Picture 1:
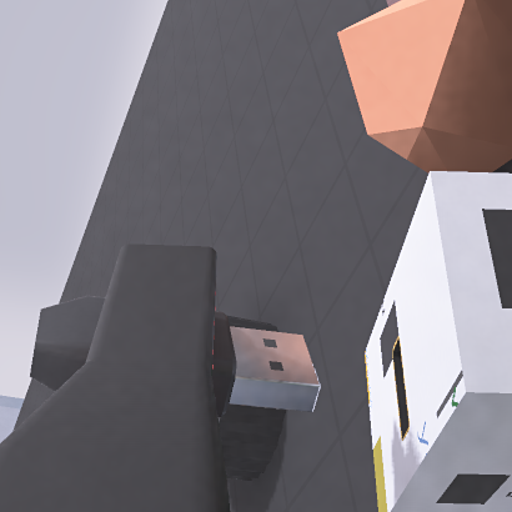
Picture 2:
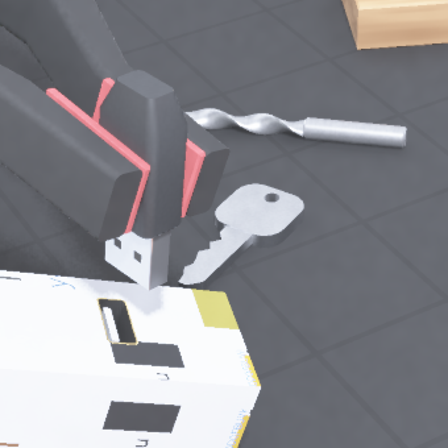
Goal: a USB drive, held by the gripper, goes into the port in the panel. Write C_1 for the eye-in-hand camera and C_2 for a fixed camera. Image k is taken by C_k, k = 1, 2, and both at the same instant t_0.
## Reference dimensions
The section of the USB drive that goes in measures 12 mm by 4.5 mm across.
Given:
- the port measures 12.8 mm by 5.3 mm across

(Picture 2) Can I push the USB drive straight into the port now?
Not yet. Swing the USB drive's tail end 12° right and 4° to the far side, pivoting on its tip. Roll it 31° clockwise, as seen from its tail end. Shift the USB drive 1 mm left and 2 mm to the far side. Then slide it straight in.
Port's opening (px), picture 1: (400, 387)
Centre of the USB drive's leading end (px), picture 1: (308, 372)
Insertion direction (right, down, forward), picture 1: [1.00, 0.03, 0.02]
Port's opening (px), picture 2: (117, 320)
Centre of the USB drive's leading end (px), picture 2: (135, 271)
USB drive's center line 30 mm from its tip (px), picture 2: (143, 125)
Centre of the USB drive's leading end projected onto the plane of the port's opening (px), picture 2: (118, 327)
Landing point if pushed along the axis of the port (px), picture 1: (399, 374)
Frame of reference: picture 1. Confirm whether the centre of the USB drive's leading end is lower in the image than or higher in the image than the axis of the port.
Higher
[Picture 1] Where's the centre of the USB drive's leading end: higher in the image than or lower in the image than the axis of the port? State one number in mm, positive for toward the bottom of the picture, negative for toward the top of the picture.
-2
